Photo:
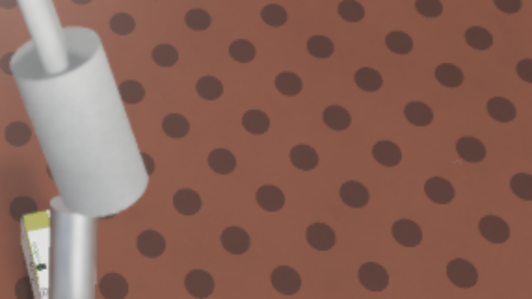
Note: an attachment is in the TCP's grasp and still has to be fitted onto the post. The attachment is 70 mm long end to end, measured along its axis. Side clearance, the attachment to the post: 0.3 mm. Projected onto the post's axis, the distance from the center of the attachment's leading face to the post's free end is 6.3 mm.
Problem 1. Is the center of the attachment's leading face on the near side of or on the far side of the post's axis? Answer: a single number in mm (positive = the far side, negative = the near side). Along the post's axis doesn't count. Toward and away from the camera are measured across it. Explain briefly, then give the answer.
Leading end at (105, 188), post at (73, 203)
Gap along the axis ≈ 6.3 mm
Pushed straight on, it lands at (103, 231)
Its miss has a component of 25.1 px to the near side
Scale that way ≈ 2.91 px/mm
Offset = 25.1 / 2.91 = 8.6 mm
Final answer: -8.6
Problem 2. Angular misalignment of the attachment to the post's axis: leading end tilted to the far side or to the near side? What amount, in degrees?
16 degrees to the far side
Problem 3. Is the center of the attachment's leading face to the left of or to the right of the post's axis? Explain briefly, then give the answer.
Leading end at (105, 188), post at (73, 203)
Gap along the axis ≈ 6.3 mm
Pushed straight on, it lands at (103, 231)
Its miss has a component of 30.6 px right
Scale that way ≈ 7.09 px/mm
Offset = 30.6 / 7.09 = 4.3 mm
Final answer: right
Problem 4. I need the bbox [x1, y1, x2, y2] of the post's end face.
[49, 194, 97, 213]
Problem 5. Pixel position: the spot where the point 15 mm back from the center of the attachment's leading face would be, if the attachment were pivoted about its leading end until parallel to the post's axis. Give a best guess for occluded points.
(108, 84)
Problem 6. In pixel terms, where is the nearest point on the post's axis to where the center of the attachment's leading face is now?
(74, 163)
